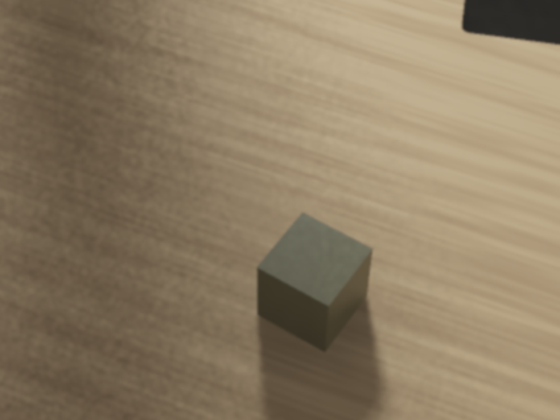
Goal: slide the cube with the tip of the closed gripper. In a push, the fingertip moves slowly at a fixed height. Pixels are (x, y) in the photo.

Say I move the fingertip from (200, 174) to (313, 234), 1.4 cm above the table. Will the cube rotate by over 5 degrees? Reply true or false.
true
